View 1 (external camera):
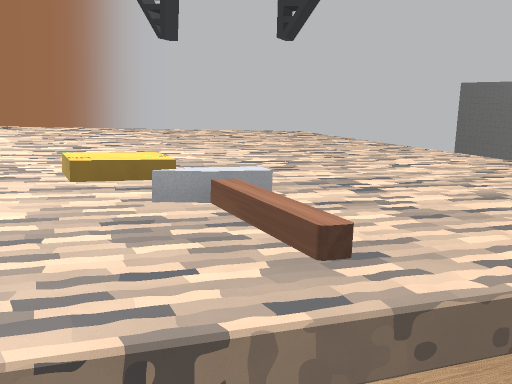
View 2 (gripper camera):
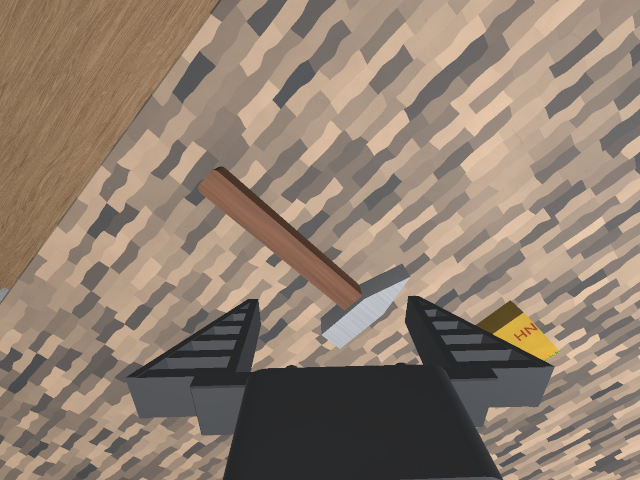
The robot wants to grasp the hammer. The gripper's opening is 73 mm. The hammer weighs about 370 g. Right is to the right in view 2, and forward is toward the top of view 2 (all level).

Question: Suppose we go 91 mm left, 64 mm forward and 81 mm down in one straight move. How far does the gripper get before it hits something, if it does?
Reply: All the way
